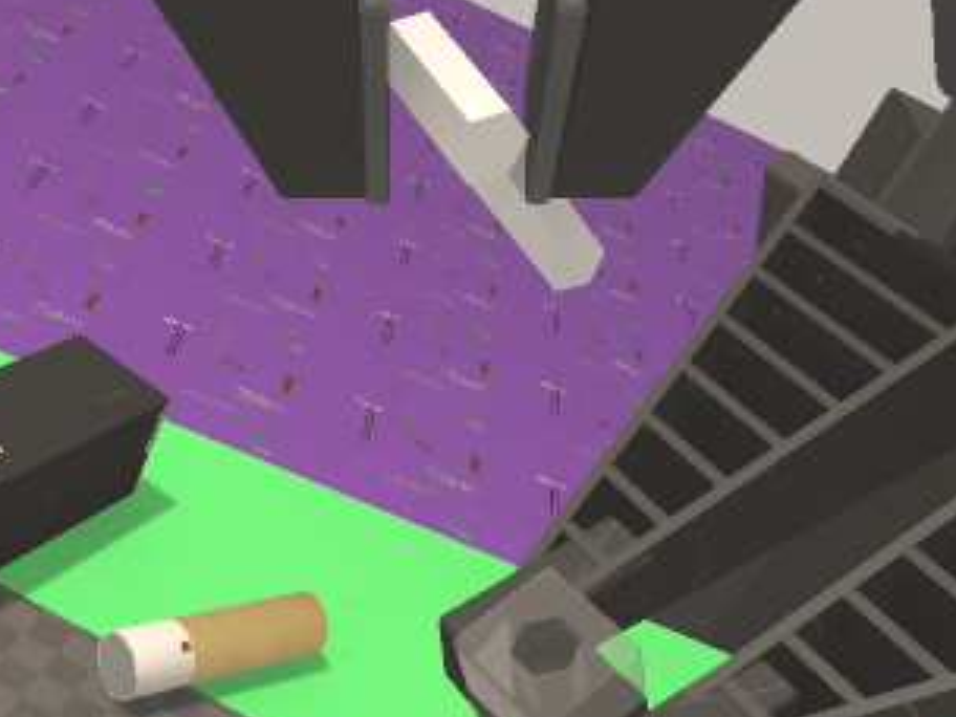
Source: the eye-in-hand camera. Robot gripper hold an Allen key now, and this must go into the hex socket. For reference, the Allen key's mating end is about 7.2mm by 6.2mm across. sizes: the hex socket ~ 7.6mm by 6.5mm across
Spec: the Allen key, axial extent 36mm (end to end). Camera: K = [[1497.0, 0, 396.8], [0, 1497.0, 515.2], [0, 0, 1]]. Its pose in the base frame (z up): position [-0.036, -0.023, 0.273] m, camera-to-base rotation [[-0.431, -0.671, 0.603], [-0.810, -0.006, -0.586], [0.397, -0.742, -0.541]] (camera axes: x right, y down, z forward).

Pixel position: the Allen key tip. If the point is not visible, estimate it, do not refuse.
x=573, y=263

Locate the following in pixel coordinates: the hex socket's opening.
x=545, y=644

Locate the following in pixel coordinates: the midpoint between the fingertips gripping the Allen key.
x=456, y=150

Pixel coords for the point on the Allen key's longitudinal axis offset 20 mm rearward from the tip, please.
x=489, y=152

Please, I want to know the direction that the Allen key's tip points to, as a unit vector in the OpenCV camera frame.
[0.47, 0.36, 0.80]

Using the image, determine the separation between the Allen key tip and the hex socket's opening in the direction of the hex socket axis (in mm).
27.9 mm

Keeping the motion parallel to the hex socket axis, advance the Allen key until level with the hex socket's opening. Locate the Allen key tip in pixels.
x=596, y=437

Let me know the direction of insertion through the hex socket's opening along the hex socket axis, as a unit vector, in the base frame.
[0.00, -0.62, -0.79]

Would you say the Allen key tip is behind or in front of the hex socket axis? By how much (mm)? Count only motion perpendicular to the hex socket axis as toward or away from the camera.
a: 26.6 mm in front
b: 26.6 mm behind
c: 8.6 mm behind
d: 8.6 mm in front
b

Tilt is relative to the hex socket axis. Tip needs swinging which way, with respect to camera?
Toward the camera.

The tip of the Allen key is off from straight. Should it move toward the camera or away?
toward

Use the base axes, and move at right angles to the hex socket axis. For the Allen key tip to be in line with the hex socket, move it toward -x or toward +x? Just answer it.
-x

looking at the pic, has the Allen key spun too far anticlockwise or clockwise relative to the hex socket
clockwise

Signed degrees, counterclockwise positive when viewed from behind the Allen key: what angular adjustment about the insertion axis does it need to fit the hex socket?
+13

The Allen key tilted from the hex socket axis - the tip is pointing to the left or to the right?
Right

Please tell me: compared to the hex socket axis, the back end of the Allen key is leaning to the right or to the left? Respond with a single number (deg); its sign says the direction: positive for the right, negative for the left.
-18

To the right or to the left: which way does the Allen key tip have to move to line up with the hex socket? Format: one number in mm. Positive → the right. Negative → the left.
-9.3

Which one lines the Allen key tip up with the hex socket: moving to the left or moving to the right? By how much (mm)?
Left, 9.3 mm

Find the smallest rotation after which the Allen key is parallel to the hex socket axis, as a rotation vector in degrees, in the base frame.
[21, 2, -1]

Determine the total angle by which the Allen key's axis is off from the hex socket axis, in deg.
21°
